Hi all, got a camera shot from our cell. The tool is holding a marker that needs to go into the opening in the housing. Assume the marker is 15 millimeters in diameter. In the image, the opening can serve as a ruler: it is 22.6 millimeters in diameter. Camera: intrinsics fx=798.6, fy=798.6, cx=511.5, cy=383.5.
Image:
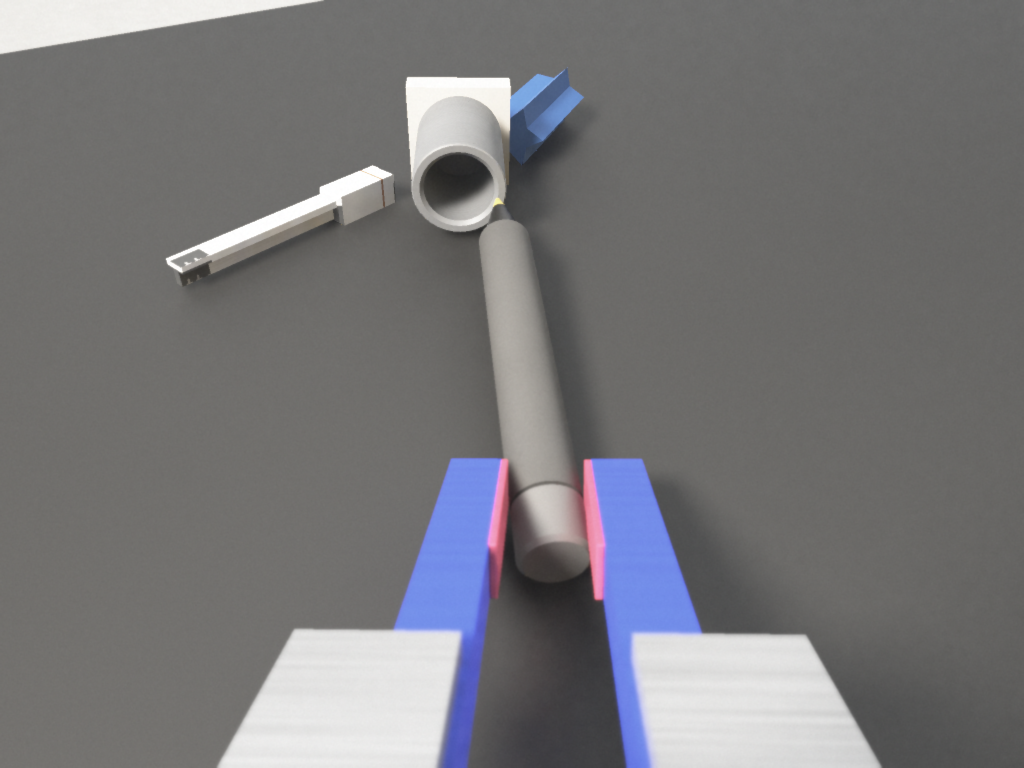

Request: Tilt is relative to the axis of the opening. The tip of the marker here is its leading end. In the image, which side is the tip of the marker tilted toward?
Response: Left

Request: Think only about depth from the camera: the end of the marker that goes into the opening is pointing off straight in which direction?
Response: Toward the camera

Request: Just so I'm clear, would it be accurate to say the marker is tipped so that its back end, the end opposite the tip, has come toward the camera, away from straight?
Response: No

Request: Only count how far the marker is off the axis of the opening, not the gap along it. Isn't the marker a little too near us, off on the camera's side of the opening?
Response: No

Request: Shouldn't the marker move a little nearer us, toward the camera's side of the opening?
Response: Yes

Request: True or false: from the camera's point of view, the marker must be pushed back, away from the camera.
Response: False

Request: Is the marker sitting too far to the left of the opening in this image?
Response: No
